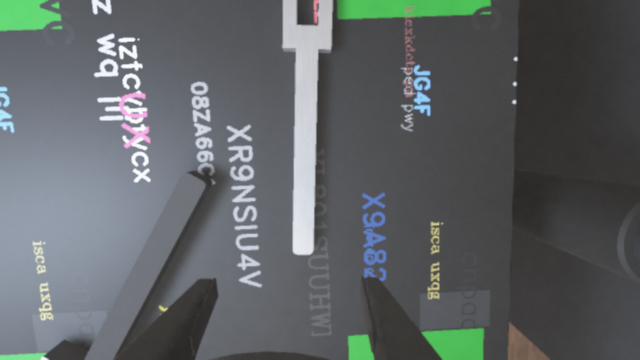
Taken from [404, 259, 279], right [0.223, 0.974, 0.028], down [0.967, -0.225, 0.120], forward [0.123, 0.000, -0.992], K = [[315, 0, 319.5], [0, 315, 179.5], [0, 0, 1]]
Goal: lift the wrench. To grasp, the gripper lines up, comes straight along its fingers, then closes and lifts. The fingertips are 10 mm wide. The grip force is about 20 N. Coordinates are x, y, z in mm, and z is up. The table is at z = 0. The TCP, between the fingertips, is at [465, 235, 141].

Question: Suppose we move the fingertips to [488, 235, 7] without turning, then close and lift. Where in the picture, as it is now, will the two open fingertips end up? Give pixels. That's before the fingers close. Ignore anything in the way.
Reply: [269, 241] and [342, 241]

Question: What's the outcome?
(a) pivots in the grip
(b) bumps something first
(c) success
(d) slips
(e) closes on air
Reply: a

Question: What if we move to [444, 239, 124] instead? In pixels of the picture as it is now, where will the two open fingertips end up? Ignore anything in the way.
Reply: [224, 229] and [353, 228]
